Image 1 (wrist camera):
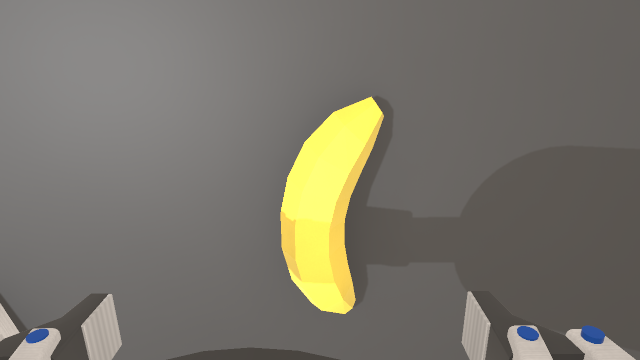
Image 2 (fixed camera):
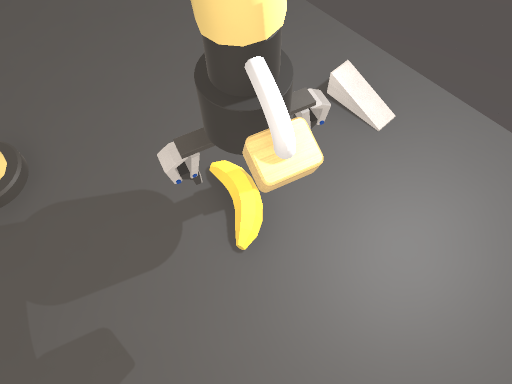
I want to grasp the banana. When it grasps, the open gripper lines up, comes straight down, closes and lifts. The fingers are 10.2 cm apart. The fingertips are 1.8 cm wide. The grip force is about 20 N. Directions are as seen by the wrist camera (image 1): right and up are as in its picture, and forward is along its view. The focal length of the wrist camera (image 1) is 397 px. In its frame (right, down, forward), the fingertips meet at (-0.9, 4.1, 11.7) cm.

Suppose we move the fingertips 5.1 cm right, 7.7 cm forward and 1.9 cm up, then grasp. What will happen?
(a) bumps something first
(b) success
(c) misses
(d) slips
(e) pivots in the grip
a
